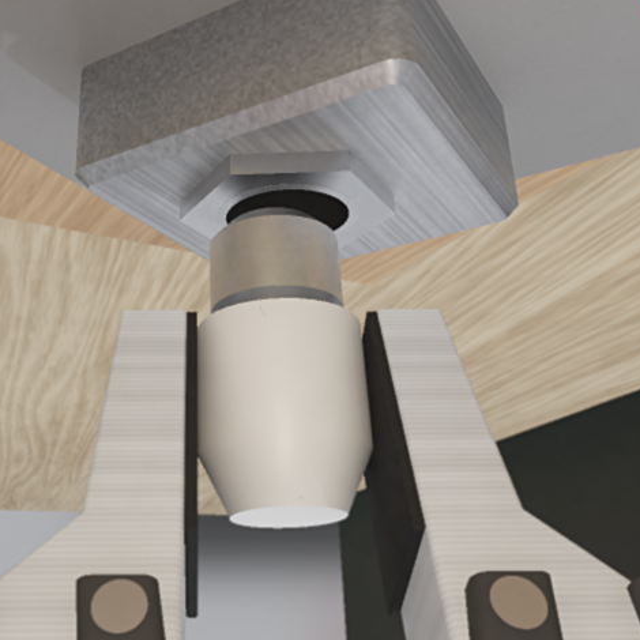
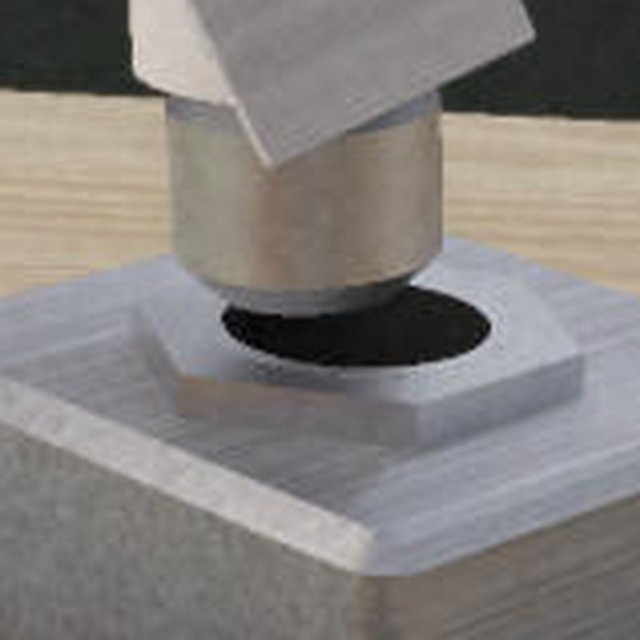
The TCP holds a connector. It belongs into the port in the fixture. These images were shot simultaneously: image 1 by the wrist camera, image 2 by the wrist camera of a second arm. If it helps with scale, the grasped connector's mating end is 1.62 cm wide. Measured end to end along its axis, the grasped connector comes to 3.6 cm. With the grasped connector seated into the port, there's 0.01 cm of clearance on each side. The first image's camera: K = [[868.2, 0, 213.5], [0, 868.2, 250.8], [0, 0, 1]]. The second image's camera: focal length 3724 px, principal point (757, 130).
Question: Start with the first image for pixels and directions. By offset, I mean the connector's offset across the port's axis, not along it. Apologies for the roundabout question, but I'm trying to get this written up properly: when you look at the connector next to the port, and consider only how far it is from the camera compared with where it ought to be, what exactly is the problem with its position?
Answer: It's too close to the camera

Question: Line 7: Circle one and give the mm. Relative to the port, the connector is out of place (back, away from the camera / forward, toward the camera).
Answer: Forward, toward the camera, 3.7 mm

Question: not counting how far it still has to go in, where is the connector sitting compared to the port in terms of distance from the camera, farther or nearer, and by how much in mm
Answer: nearer, 3.7 mm

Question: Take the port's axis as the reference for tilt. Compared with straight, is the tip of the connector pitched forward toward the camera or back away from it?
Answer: The tip is pitched back away from the camera.

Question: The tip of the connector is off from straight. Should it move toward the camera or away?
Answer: toward

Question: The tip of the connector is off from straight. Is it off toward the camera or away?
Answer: away

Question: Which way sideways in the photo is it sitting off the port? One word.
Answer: left

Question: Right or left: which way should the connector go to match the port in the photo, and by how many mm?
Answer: Right, 2.0 mm
